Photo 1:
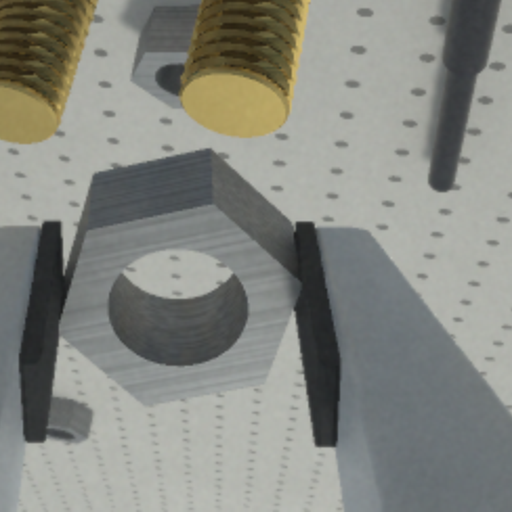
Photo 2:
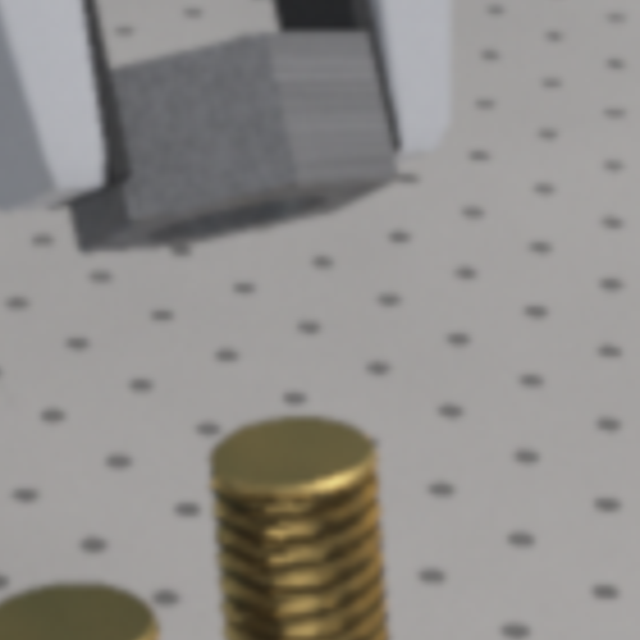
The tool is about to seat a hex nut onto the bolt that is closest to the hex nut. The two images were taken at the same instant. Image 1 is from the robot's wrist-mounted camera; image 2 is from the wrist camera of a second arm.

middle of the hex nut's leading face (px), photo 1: (177, 244)
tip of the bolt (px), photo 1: (233, 106)
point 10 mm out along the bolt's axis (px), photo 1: (216, 186)
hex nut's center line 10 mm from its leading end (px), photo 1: (177, 307)
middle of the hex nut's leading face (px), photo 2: (237, 218)
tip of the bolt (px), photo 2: (292, 450)
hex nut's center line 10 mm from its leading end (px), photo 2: (206, 73)
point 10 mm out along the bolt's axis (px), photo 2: (282, 317)
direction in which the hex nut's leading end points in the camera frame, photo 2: [0.20, 0.97, -0.17]
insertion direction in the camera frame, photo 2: [0.09, 0.94, 0.33]
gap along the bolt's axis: 17.7 mm
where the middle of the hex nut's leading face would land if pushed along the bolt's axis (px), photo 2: (256, 457)
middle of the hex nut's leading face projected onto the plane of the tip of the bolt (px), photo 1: (210, 97)
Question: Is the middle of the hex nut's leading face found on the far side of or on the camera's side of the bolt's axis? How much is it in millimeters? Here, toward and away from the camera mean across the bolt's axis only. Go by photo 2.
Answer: camera's side, 0.7 mm
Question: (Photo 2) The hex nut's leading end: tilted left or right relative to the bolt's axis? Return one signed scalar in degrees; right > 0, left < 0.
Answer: 8
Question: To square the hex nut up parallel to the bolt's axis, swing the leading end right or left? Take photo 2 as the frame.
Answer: left
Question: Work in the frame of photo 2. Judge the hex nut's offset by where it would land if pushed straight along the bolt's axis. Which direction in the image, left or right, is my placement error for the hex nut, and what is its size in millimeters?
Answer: Left, 2.4 mm
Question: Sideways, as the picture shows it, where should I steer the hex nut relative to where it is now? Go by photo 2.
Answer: Further right
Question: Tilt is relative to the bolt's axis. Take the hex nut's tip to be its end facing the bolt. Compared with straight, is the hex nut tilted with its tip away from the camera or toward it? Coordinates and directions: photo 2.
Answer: It's tilted with its tip toward the camera.
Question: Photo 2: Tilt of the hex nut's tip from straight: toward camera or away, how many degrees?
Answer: Toward, 29°
